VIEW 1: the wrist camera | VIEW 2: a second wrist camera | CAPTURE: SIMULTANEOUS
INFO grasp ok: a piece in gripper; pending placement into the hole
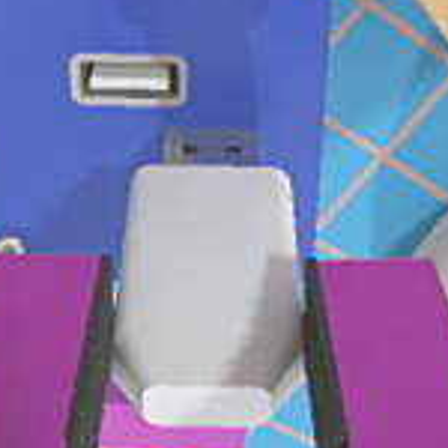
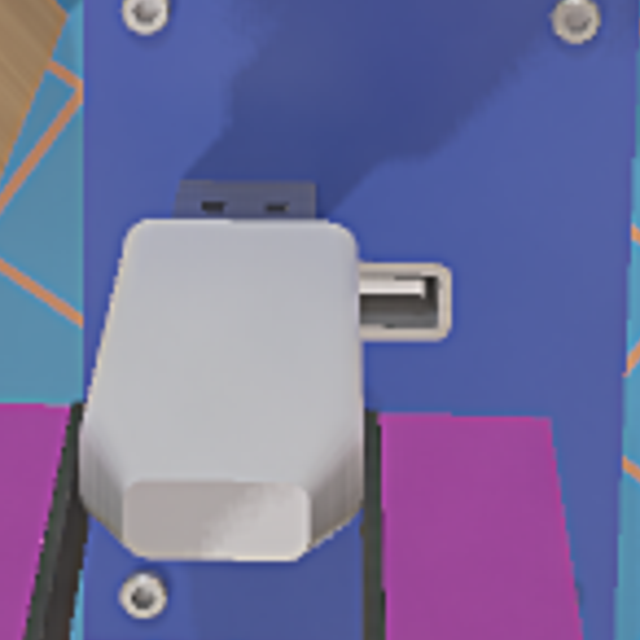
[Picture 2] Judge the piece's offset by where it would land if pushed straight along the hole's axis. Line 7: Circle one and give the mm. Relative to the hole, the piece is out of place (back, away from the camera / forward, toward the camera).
Forward, toward the camera, 8.3 mm

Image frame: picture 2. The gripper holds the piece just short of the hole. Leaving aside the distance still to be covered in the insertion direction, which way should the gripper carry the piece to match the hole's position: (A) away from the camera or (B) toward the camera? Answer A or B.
A

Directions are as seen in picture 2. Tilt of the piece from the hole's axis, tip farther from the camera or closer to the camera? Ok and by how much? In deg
farther, 1°

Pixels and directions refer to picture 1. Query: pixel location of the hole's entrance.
(128, 80)

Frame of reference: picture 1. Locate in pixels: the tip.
(212, 141)

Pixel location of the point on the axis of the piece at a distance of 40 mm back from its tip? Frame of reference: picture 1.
(207, 354)

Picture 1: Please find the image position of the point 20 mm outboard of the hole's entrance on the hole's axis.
(114, 162)

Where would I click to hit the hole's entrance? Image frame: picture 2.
(367, 300)

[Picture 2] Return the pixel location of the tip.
(247, 205)

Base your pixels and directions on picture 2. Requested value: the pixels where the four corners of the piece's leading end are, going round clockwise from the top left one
(177, 178), (317, 181), (316, 232), (177, 228)

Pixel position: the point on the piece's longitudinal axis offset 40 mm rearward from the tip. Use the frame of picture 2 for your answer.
(222, 457)

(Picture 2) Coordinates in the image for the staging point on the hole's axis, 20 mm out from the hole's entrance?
(371, 426)

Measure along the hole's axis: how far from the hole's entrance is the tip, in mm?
0.2 mm

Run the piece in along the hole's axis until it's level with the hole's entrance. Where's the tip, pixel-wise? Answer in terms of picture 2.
(247, 204)

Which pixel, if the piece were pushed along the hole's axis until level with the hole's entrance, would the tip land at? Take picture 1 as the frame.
(212, 140)

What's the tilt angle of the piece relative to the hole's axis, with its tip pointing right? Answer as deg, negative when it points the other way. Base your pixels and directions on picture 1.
0

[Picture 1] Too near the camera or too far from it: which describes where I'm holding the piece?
Too far from it.
